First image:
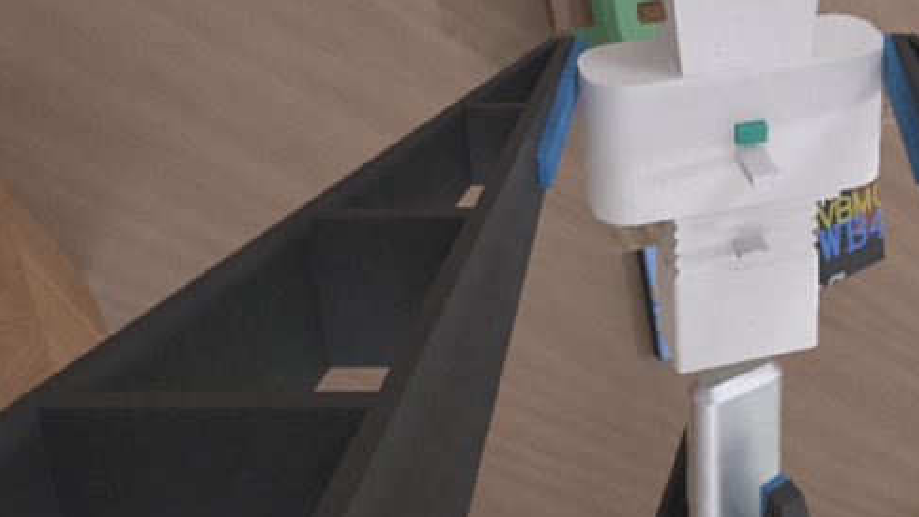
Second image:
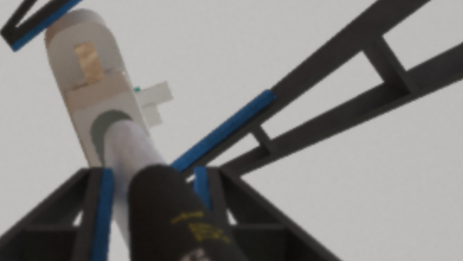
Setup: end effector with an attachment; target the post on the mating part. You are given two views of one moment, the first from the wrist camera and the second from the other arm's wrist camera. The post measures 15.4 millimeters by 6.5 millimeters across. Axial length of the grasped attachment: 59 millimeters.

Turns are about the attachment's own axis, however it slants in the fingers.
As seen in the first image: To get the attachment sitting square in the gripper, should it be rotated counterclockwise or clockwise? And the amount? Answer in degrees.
17° clockwise
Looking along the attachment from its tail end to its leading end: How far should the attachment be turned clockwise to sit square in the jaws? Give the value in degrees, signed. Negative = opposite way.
17
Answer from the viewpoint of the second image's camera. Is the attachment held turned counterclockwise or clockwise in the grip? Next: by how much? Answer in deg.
17° clockwise
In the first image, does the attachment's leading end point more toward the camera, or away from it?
away
